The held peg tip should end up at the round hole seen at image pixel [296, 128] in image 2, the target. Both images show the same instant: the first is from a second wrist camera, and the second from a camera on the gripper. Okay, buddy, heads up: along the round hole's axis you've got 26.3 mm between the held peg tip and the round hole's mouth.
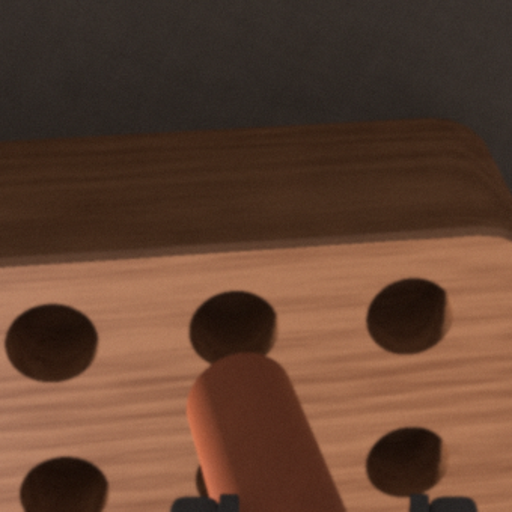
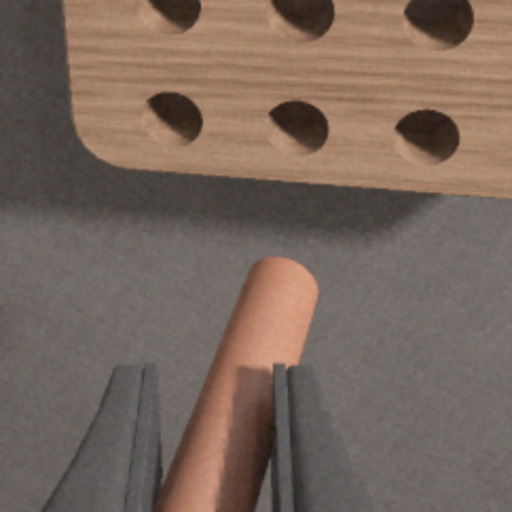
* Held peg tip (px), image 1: (240, 401)
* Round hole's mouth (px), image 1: (234, 329)
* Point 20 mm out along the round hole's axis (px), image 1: (242, 442)
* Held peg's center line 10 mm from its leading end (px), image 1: (262, 464)
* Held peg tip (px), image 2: (282, 285)
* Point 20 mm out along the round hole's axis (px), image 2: (286, 201)
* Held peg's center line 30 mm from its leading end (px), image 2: (216, 476)
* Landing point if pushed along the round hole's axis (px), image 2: (296, 178)
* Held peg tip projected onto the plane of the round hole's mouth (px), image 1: (229, 257)

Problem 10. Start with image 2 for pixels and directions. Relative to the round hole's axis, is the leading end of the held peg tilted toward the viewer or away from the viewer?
Toward

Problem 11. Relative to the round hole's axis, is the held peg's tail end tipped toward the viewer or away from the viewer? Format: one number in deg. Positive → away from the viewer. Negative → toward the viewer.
4

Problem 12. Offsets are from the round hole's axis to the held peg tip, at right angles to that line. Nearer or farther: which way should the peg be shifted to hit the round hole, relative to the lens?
Nearer

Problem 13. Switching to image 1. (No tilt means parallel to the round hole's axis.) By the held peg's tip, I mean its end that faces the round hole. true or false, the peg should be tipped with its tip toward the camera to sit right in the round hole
true
